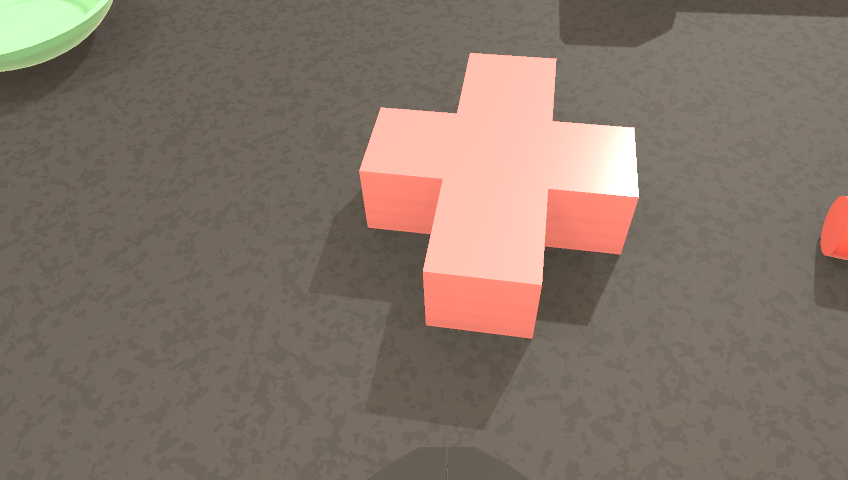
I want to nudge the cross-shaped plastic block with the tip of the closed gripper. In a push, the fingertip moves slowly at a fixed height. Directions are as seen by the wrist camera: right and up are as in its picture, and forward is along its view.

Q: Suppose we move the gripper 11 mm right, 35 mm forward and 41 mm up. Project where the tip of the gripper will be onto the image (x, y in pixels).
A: (487, 239)

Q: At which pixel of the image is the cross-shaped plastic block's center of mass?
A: (497, 178)

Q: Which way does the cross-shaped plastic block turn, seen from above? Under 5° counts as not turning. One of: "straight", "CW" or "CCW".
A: straight

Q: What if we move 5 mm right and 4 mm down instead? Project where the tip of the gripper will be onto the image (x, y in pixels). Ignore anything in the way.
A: (474, 474)

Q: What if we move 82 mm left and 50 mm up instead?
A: (14, 191)
